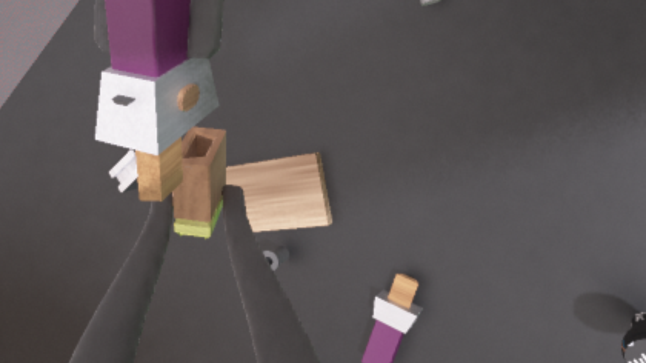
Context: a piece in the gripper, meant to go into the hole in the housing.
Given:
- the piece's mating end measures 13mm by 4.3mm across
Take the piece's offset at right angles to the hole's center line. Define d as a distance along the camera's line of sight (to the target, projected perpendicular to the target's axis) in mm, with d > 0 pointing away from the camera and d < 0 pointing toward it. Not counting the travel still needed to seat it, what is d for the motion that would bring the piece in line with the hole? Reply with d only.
30.3
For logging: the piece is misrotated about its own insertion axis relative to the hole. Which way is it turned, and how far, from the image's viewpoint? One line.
clockwise 15 degrees
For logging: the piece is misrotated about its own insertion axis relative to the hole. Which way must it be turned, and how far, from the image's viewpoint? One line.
counterclockwise 15 degrees
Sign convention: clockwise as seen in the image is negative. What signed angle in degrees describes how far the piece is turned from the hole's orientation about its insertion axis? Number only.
-15
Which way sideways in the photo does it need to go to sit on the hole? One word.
right
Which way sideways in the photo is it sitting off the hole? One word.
left
